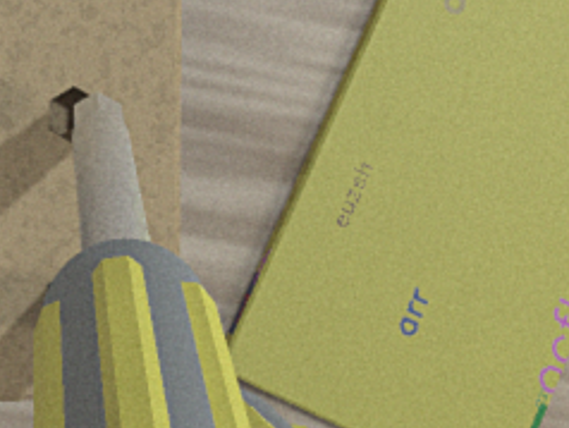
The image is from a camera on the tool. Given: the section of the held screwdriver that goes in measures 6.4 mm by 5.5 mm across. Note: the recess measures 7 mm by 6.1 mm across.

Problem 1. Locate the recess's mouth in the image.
(73, 114)

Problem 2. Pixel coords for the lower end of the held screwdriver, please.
(97, 117)

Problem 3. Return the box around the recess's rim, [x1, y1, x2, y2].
[48, 87, 98, 142]

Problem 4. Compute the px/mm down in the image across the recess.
8.4

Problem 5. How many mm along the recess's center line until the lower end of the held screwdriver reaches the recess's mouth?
Can't tell exactly from nearly end-on: roughly 0 to 15 mm. A look from the side would help.

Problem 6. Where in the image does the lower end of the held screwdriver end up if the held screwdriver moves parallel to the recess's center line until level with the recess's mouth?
(83, 108)

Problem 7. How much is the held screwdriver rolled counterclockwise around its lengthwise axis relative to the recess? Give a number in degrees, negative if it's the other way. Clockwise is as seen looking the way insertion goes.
3

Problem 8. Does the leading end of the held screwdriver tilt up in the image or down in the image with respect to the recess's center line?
Up

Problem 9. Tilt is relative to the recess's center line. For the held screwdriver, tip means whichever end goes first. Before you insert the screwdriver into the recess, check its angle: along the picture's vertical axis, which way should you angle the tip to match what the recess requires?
Down

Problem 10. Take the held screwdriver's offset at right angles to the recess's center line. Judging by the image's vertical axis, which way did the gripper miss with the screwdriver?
Up

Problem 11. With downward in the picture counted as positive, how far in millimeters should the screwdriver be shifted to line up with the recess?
+0.7 mm
